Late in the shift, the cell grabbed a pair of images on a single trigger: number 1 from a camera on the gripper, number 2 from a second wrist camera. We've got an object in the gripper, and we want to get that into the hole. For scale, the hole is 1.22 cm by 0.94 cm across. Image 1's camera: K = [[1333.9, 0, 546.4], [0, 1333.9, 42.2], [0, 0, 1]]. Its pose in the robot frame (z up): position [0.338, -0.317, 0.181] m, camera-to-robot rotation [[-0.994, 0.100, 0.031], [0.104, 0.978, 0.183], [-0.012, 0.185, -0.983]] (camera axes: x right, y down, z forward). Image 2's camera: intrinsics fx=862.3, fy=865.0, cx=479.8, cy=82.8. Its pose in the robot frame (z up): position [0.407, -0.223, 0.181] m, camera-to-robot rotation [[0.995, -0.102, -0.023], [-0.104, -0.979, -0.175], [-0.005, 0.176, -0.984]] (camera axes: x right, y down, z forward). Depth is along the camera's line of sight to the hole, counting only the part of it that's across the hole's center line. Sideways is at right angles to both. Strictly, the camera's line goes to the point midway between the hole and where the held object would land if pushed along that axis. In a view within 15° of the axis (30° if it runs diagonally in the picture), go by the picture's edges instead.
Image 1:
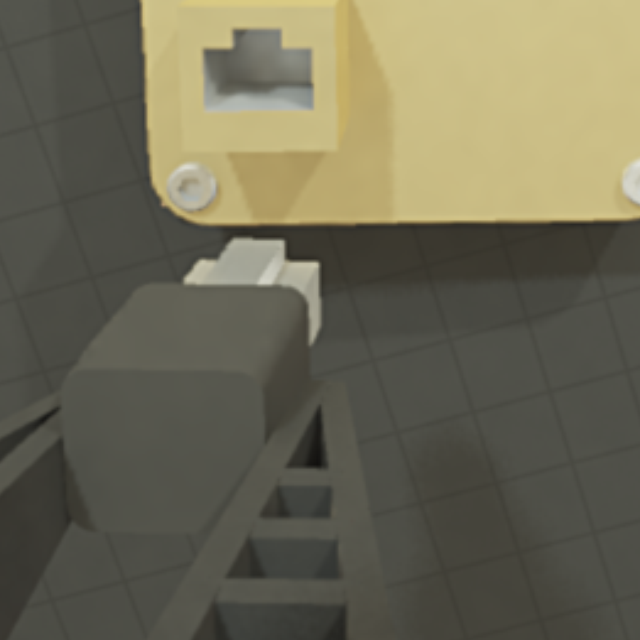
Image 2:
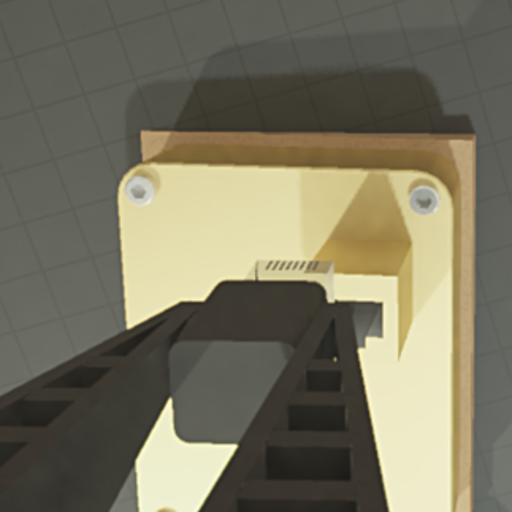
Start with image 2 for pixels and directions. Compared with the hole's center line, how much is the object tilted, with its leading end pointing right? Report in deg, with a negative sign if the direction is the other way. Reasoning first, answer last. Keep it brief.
Leading end at (296, 280)
30 mm back along its center line: (241, 382)
If it were straight, that would be at (223, 380)
The difference has a component of 16.5 px right
At about 8.42 px/mm, that's 16.5 / 8.42 = 2.0 mm
Its rear end leans asin(2.0 / 30) = 4° that way, so its leading end points left
=> -4

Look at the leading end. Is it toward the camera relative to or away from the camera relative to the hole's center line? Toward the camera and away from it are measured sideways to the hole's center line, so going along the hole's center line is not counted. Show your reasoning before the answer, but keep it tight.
Image 2: leading end at (296, 280), hole at (350, 318)
Image 1: leading end at (260, 292), hole at (258, 79)
Let g be the gap along the axis, d the offset away from image 2's camera, and s the offset to the right in image 2
s ≈ -11.0 mm
In image 2 it looks -1.4 mm out along the axis: 0.48 g + 0.88 d + 0.06 s = -1.4
In image 1 it looks 17.1 mm out along the axis: 0.26 g - 0.96 d + 0.08 s = 17.1
Solving: g = 21.9 mm, d = -12.8 mm
=> toward

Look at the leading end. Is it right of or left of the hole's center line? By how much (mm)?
11.0 mm left

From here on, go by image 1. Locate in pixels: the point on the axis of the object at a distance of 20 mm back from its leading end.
(208, 379)

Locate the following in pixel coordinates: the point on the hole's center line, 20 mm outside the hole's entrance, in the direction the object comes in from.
(227, 123)

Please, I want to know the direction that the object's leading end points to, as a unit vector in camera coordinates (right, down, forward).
[0.01, -0.18, 0.98]

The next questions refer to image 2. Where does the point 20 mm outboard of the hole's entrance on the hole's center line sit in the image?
(321, 374)

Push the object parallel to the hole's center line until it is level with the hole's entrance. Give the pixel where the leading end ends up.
(332, 230)

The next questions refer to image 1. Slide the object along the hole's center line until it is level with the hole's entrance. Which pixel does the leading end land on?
(288, 221)
